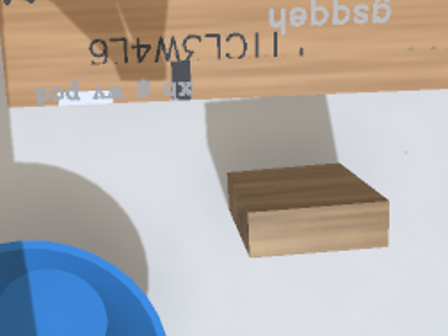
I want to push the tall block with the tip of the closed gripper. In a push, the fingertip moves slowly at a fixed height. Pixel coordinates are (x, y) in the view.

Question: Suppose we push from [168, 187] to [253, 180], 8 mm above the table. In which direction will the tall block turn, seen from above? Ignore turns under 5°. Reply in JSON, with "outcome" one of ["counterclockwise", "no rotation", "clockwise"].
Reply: {"outcome": "clockwise"}
